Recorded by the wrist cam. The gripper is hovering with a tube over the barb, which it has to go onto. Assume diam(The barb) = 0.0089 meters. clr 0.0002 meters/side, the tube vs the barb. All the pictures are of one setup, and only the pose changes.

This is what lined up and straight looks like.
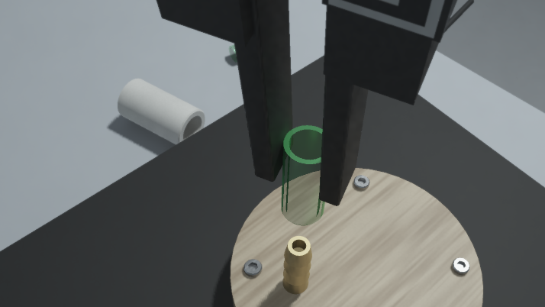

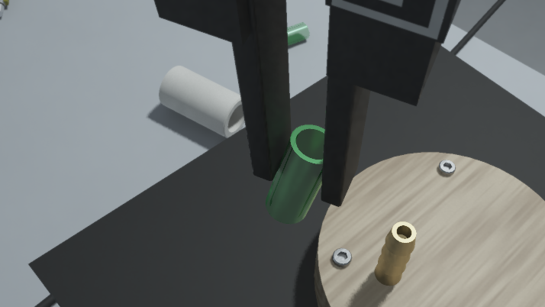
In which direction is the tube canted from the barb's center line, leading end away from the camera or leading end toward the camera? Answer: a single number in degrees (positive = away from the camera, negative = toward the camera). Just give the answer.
-3
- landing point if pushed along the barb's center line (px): (286, 214)

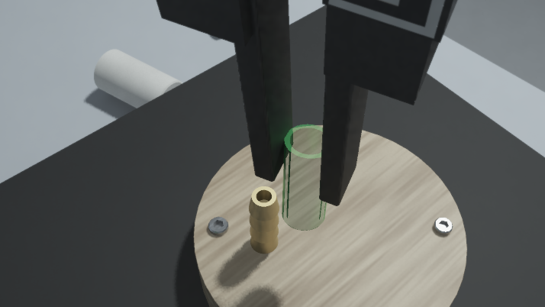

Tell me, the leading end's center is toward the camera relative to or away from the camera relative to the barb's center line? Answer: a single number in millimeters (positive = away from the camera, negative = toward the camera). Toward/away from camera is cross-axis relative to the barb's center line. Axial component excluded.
-7.0

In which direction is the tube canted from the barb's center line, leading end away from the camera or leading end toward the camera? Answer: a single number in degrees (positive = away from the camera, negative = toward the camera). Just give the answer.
-7
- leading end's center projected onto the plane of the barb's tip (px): (303, 218)

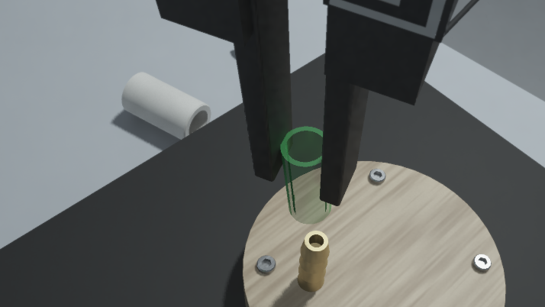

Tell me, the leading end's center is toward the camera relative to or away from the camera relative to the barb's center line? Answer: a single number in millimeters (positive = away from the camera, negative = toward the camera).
3.2

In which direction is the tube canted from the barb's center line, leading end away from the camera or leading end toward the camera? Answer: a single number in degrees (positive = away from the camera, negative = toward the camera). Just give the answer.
3
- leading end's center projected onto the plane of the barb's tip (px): (307, 230)

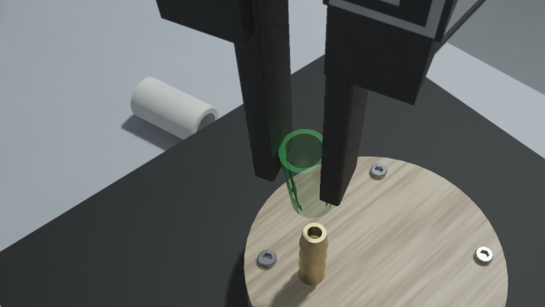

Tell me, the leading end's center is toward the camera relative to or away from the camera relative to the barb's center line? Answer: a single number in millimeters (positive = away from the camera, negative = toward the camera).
3.0

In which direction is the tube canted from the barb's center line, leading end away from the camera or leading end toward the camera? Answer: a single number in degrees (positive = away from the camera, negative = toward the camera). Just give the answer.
11
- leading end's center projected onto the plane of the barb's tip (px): (310, 223)

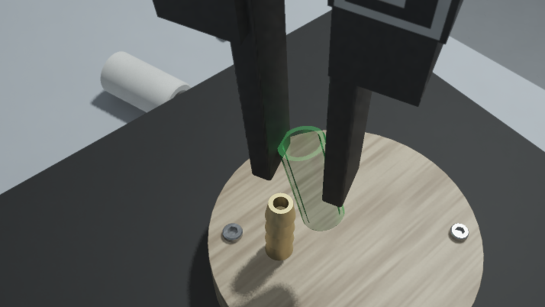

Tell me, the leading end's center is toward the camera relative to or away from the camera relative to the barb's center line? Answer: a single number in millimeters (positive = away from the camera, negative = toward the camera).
-3.5

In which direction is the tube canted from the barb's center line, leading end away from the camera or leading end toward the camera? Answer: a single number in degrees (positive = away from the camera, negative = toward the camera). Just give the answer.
-5
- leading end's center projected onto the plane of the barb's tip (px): (322, 217)

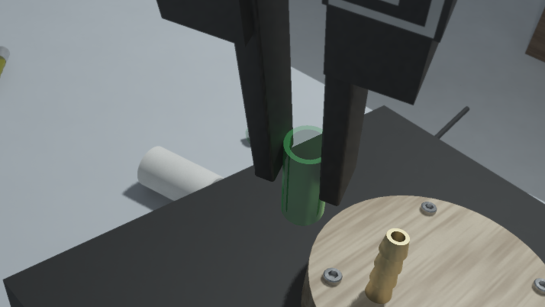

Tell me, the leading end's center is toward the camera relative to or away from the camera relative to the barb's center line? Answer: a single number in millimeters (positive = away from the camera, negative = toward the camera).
-6.8

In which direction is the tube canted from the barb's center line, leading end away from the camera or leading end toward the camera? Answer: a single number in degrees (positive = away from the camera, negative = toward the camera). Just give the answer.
16
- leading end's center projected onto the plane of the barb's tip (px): (299, 225)
